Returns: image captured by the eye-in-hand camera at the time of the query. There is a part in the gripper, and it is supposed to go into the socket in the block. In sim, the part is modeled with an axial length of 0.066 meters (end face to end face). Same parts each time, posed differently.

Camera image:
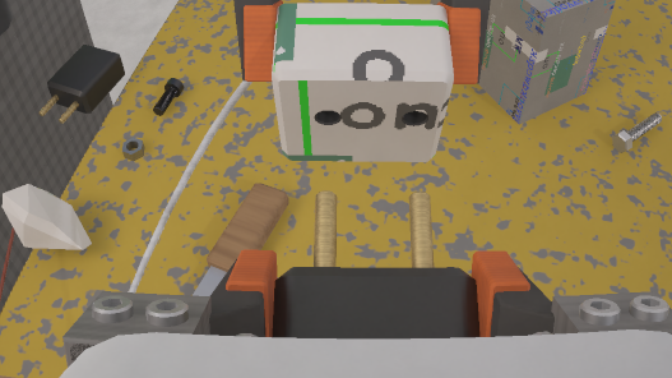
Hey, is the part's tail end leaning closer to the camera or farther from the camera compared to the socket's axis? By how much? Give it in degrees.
0°

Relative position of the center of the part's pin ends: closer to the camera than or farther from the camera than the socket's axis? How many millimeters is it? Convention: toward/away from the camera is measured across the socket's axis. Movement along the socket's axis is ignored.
0.0 mm

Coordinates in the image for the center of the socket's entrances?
(371,118)

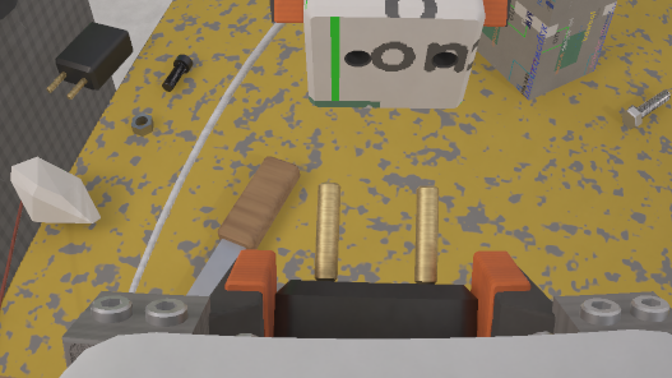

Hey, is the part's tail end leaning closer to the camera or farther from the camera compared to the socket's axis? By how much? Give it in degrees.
18° farther

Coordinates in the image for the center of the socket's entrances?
(401,59)

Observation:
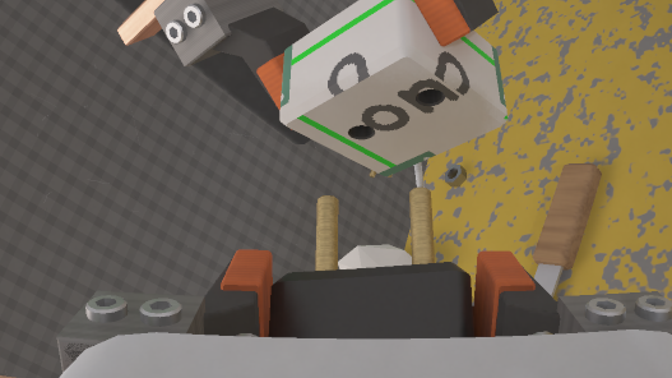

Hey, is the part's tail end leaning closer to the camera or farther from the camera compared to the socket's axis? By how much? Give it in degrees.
0°

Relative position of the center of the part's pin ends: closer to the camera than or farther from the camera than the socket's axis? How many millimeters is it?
4.9 mm farther

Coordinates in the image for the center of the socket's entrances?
(394,115)

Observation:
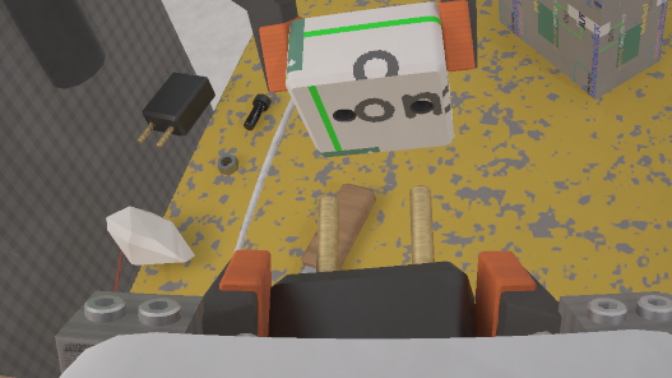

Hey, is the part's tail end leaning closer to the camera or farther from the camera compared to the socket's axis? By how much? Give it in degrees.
1° farther

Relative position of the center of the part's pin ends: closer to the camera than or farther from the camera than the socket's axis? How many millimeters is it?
13.2 mm closer

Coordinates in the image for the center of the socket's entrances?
(382,111)

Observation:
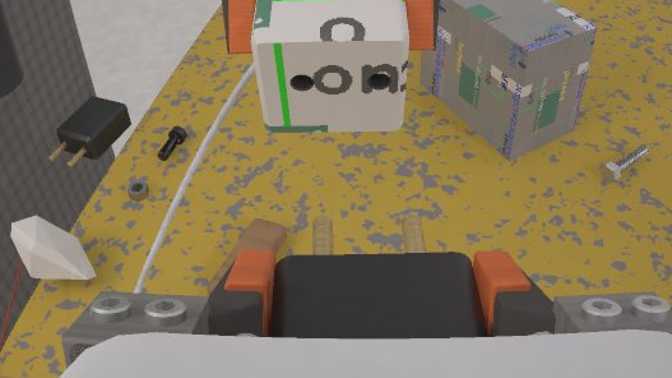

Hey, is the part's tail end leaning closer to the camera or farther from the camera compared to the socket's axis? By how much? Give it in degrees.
17° closer

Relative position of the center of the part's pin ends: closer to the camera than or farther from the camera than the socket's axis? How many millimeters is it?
3.7 mm farther

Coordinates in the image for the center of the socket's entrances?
(340,82)

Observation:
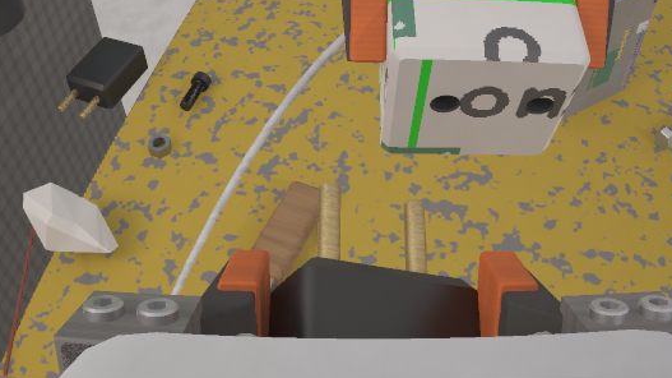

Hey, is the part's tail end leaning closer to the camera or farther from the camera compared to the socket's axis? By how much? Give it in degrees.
0°

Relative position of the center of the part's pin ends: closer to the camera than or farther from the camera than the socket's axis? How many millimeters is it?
12.6 mm farther

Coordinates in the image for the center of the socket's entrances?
(493,105)

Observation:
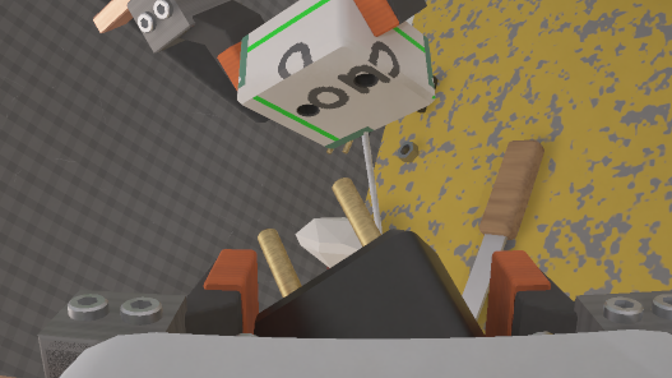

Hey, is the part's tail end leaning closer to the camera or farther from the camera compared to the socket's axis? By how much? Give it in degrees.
9° closer

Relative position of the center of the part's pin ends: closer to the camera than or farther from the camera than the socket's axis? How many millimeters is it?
9.4 mm closer

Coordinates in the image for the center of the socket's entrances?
(336,96)

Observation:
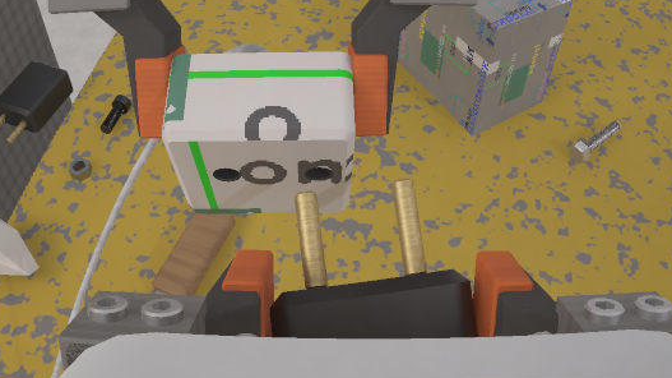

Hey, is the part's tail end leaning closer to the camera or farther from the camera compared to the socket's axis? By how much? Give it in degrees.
16° farther

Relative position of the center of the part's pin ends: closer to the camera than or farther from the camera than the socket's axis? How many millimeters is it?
5.8 mm closer

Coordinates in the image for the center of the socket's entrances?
(272,174)
